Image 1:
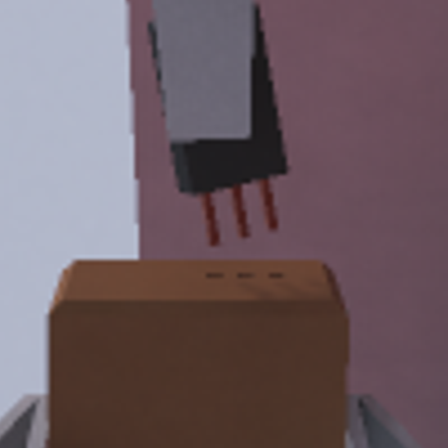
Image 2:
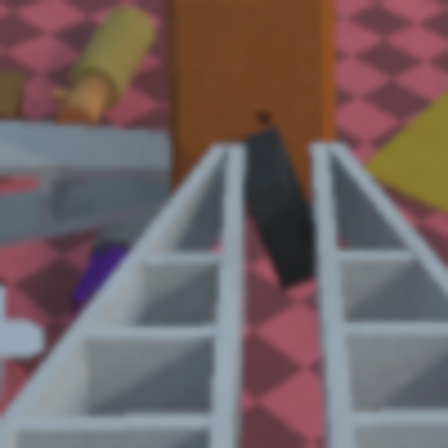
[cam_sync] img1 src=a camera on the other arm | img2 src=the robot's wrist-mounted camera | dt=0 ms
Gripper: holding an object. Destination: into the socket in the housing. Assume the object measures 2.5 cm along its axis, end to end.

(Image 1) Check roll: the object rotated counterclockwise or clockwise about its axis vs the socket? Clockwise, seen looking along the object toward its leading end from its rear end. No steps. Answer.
Counterclockwise

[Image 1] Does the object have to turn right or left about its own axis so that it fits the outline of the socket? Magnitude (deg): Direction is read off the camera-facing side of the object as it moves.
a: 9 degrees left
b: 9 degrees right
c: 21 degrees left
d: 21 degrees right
c

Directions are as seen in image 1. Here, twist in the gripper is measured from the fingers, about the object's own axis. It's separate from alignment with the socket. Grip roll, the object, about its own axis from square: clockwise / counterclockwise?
Counterclockwise

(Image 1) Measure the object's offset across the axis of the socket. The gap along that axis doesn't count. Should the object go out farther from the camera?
No

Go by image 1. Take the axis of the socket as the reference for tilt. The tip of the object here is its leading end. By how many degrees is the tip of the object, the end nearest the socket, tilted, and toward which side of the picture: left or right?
10° to the right

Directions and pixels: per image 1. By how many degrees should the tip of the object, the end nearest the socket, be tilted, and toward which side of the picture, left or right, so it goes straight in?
10° to the left

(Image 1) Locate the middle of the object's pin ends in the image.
x=243, y=237

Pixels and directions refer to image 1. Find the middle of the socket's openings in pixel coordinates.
x=246, y=276

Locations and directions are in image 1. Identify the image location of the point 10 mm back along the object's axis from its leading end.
x=227, y=149

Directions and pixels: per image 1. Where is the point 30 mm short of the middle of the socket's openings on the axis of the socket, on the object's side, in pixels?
x=247, y=4

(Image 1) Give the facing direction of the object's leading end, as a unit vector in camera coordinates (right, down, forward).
[0.18, 0.98, 0.09]

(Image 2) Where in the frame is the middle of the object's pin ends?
x=275, y=159

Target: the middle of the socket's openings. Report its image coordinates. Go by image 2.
x=263, y=145

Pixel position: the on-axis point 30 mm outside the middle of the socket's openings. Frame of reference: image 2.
x=263, y=283

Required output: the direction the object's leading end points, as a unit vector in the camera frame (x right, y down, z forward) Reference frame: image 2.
[-0.04, -0.13, 0.99]

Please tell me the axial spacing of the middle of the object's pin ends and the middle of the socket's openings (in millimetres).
4.0

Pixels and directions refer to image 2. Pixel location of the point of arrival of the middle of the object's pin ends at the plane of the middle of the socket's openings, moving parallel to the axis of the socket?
x=275, y=143

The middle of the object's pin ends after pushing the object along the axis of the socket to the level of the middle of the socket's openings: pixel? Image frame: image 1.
x=243, y=273

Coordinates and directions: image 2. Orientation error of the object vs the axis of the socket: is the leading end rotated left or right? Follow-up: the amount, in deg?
1 degree left
